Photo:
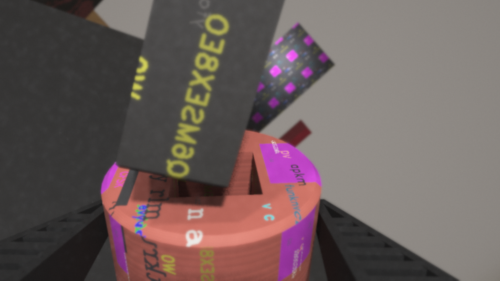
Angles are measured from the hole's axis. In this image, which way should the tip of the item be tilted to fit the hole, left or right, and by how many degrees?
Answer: Right, 17 degrees
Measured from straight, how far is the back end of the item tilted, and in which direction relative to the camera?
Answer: 11°, away from the camera
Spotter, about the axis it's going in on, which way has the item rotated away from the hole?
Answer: Counterclockwise
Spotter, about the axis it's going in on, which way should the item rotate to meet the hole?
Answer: Clockwise
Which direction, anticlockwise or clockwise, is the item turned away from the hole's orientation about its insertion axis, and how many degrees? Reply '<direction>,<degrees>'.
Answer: anticlockwise,6
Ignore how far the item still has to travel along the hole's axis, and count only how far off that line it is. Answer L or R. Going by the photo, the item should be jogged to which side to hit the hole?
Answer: R
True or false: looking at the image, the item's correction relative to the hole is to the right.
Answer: True
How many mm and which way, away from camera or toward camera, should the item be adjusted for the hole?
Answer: 15.1 mm away from the camera.
